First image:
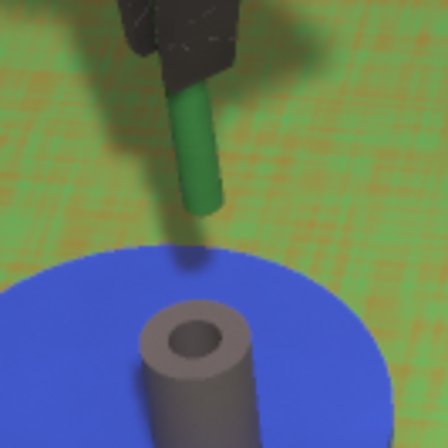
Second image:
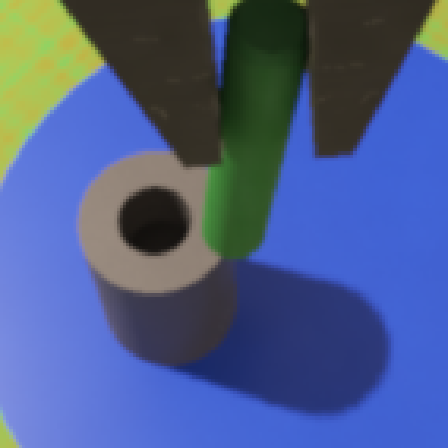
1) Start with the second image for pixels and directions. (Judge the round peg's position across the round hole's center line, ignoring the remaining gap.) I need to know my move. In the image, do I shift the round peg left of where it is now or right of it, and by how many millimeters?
Left of it, 10.1 mm
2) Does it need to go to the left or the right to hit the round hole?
left
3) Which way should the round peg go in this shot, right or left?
It should go left.
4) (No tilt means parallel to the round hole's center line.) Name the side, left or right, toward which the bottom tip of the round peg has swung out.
left
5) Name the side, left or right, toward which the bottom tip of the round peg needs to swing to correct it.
right
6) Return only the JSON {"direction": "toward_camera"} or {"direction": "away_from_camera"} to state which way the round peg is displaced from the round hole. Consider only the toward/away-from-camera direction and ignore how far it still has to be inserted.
{"direction": "toward_camera"}
